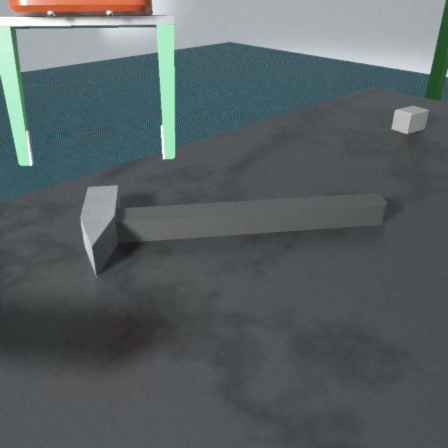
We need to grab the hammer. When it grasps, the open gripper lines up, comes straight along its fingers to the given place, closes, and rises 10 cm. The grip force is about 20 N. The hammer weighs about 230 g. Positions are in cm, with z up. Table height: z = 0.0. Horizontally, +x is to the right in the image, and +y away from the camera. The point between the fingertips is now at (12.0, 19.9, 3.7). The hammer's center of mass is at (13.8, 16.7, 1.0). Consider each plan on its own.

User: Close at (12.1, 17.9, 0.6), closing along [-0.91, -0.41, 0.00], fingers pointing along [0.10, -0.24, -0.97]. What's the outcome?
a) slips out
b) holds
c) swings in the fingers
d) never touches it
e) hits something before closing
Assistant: b

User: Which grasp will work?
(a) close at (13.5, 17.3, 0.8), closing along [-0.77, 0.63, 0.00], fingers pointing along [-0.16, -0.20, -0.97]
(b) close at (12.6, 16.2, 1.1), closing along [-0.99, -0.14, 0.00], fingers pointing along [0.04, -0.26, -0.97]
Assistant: (a)

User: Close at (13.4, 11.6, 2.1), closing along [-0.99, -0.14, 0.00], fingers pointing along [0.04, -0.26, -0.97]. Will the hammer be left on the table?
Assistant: Yes.
